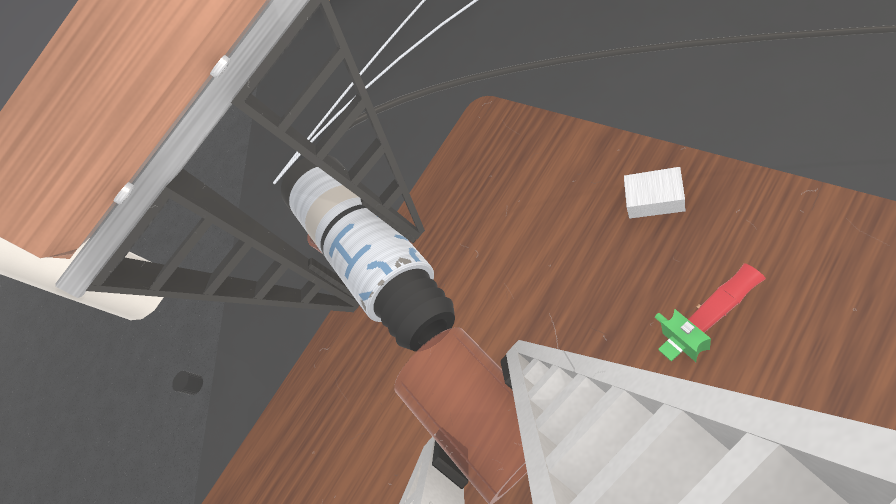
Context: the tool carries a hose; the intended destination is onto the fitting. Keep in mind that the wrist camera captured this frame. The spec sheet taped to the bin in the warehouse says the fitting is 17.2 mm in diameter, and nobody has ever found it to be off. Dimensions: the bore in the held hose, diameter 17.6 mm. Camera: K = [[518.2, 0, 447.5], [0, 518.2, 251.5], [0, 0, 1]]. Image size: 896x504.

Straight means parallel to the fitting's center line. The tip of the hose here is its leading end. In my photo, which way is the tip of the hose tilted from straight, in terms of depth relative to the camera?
Toward the camera
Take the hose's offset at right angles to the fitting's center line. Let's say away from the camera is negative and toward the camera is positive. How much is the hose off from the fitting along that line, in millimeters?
-3 mm
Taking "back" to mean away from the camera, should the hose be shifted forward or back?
forward
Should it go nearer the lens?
Yes
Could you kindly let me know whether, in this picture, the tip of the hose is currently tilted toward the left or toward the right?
The tip is tilted toward the left.
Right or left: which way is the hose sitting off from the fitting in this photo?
left
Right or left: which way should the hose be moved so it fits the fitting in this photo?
right
